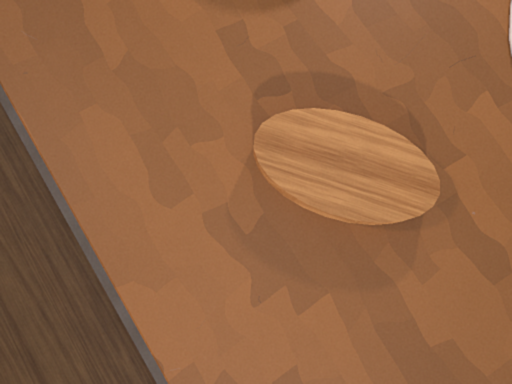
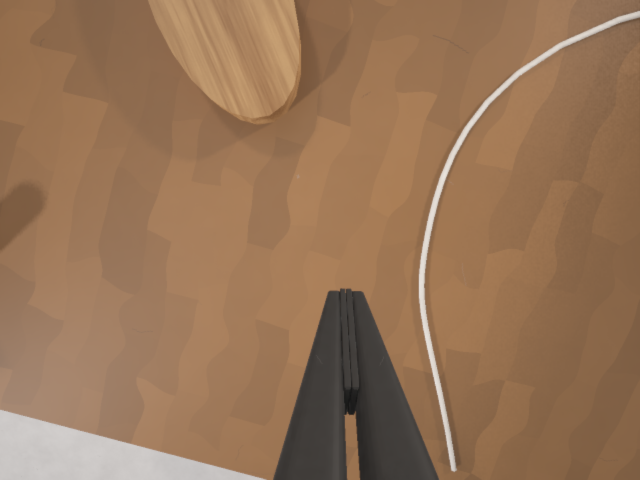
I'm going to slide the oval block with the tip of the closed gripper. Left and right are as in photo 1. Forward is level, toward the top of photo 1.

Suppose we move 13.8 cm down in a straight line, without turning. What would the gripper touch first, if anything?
The table
